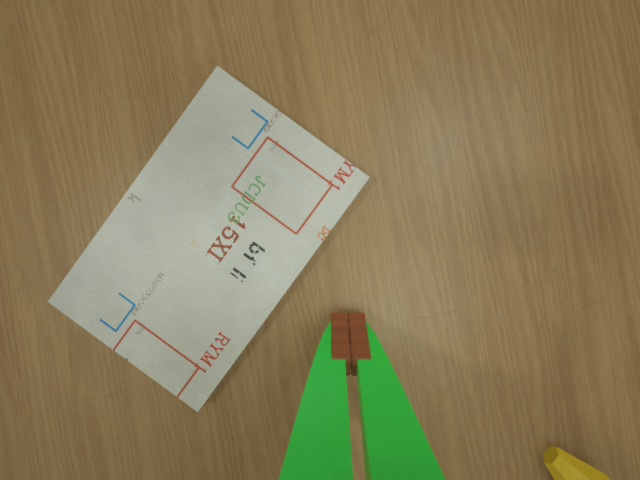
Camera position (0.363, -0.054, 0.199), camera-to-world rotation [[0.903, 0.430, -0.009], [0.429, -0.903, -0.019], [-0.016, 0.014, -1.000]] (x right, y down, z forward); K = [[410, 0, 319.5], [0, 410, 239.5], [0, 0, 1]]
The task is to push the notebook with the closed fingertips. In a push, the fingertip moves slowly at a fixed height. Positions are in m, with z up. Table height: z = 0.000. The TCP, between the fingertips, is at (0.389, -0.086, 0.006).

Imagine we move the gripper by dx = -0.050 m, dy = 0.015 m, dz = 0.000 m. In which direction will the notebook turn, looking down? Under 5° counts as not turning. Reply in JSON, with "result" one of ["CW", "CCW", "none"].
{"result": "CCW"}

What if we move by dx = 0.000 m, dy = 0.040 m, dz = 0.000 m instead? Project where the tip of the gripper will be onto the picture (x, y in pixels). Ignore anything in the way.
(384, 242)

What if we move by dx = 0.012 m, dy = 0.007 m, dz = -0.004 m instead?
(375, 317)
